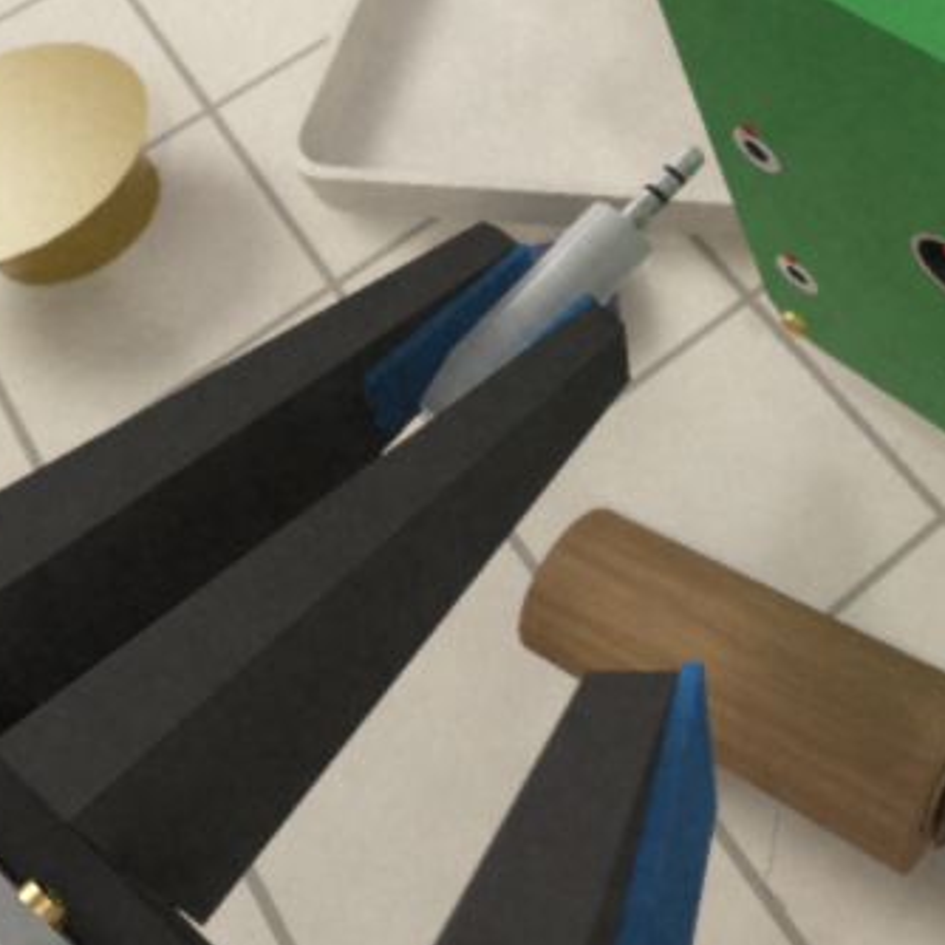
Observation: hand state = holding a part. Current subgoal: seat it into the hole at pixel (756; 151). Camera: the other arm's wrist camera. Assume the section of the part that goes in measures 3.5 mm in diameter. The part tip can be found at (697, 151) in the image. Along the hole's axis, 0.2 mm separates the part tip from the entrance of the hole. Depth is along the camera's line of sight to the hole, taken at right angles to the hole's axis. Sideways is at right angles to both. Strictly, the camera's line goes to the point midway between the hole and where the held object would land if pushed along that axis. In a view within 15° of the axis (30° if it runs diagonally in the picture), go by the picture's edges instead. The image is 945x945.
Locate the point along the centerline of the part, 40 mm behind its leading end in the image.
(474, 383)
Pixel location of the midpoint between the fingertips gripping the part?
(563, 295)
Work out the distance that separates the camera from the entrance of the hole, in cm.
19.0 cm
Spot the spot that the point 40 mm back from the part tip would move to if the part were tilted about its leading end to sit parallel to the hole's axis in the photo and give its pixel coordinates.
(474, 382)
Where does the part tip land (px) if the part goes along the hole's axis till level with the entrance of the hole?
(698, 150)
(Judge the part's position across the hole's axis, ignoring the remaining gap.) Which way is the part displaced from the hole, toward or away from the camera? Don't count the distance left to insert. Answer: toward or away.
away
